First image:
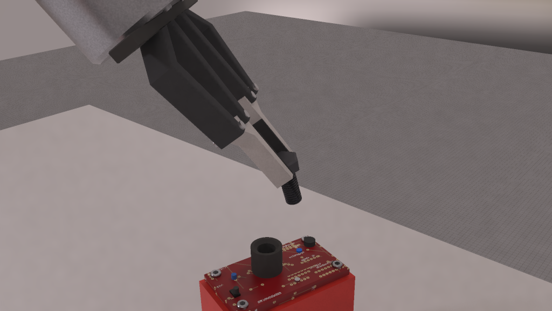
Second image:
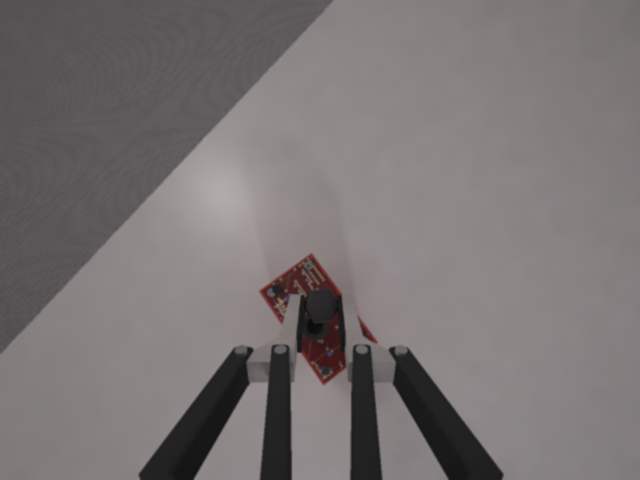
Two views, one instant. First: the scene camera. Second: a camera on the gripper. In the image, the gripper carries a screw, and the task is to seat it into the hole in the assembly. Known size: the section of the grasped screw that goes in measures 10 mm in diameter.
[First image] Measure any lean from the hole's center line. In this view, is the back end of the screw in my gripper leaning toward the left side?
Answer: Yes
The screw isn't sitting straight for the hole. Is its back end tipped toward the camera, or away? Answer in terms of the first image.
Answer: Toward
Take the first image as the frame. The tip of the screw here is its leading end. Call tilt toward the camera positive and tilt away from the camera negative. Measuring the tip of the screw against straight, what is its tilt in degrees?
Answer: -9°
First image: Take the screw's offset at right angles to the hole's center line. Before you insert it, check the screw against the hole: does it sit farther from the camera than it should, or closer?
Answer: Closer
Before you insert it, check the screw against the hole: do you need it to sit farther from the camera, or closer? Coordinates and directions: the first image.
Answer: Farther
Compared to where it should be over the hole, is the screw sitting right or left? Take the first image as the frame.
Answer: right
